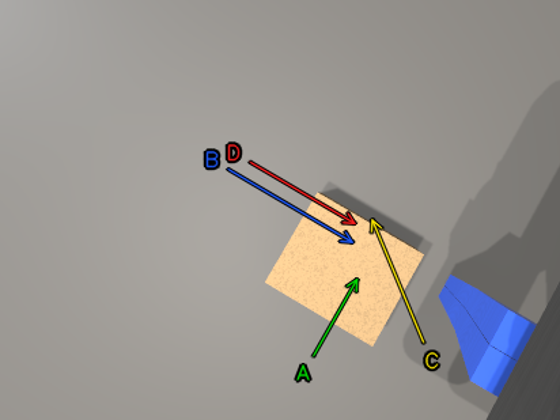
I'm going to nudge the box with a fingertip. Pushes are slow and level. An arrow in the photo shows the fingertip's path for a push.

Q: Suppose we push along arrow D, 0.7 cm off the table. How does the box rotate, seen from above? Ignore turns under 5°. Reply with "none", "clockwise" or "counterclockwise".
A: clockwise
